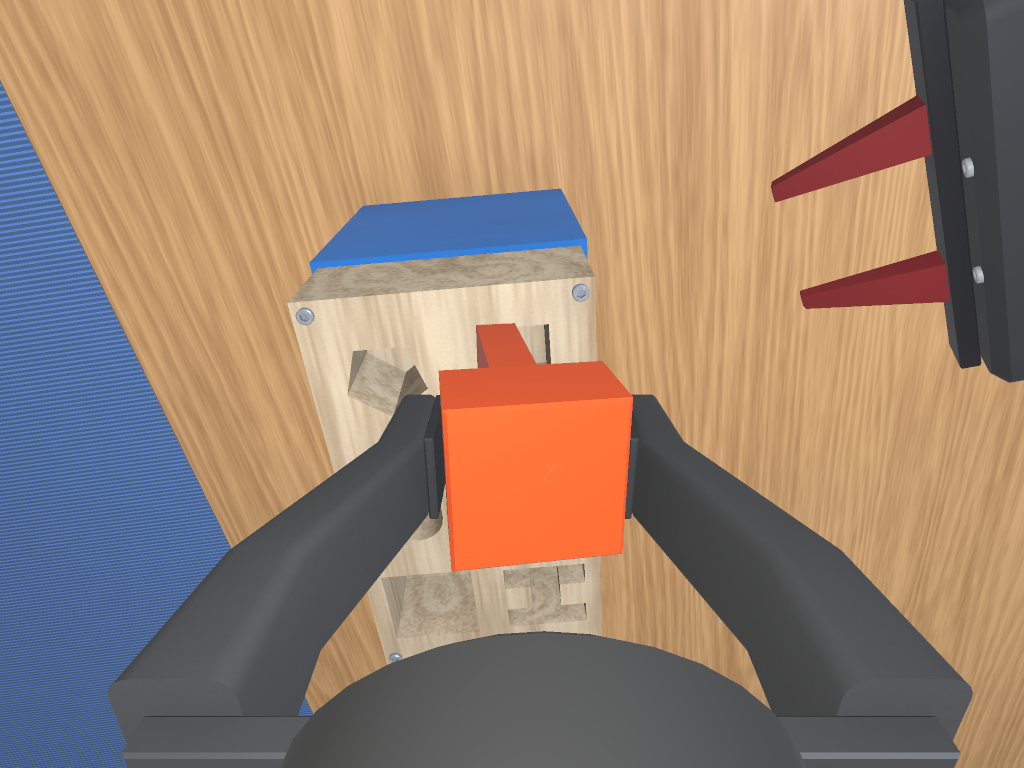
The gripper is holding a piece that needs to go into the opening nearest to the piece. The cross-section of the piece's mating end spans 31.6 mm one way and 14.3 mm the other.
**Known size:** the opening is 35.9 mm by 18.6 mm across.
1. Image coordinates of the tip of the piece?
(496, 364)
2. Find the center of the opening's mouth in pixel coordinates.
(527, 368)
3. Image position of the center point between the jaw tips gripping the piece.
(529, 431)
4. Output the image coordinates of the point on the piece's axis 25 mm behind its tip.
(504, 389)
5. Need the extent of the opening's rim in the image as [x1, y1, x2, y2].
[499, 324, 553, 409]
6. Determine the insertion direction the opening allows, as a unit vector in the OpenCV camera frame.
[-0.03, -0.47, 0.88]
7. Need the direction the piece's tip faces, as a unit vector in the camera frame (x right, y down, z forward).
[-0.15, -0.36, 0.92]
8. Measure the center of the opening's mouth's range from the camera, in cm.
23.6 cm
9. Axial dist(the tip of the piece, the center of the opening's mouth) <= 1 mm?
No
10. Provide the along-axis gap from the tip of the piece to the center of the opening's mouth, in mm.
8.4
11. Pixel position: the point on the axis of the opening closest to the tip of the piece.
(528, 378)
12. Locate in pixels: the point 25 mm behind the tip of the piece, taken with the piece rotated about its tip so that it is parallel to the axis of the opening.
(496, 397)
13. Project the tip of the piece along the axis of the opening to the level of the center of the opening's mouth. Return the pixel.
(496, 354)
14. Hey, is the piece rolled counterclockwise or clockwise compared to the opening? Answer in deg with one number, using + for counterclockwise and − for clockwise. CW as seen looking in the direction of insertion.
-4.7
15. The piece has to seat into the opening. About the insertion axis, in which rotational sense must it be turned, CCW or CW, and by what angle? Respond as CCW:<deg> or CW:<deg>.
CCW:4.7
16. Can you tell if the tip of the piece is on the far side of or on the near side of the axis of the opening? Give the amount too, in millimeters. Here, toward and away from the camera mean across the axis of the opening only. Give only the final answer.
6.5 mm to the near side
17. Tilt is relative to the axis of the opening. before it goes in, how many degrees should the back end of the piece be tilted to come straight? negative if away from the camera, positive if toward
-6.1°
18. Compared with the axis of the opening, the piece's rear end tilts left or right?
Right
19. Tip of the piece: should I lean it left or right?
Right.
